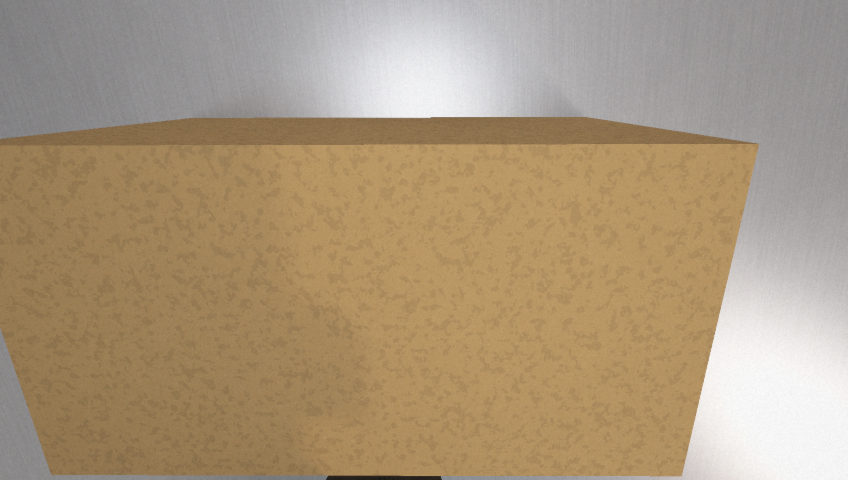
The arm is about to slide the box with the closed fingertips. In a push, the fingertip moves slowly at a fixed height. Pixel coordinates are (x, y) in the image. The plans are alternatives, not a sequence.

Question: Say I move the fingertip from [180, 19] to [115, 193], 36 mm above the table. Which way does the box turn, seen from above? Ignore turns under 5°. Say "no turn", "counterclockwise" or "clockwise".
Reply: counterclockwise

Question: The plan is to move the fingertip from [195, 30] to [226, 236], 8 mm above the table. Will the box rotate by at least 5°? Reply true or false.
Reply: true

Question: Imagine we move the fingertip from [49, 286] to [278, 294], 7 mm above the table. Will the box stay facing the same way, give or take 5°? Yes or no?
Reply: No

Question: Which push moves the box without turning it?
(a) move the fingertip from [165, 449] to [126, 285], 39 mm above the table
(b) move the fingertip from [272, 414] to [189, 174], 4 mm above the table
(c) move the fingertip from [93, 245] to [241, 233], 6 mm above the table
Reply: (c)

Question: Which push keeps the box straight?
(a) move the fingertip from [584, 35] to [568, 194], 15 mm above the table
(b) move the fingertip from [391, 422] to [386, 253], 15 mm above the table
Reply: (b)
